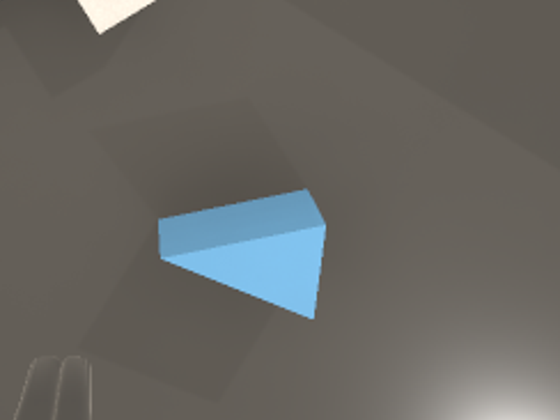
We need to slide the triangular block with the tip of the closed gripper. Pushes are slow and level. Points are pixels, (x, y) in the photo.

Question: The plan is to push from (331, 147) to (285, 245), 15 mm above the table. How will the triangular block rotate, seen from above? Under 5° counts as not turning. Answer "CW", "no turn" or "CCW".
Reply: CW
